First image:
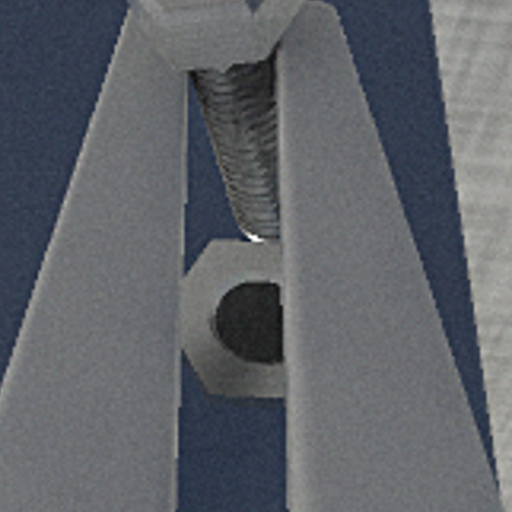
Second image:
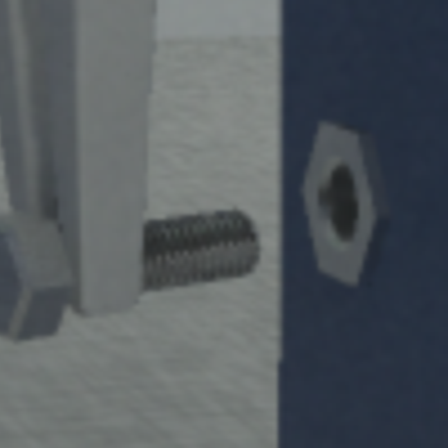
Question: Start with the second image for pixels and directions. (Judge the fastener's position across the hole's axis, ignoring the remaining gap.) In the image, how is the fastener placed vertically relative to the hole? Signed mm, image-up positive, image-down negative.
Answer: -3.7 mm

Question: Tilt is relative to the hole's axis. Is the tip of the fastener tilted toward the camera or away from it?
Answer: away

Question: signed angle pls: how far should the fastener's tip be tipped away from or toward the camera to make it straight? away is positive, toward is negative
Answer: -16.0°

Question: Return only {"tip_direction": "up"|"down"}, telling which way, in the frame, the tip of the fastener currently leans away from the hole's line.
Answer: {"tip_direction": "up"}

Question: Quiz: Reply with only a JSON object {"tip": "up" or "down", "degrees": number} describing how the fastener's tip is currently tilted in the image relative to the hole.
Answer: {"tip": "up", "degrees": 3.1}

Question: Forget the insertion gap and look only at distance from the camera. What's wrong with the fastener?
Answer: Too far from the camera.
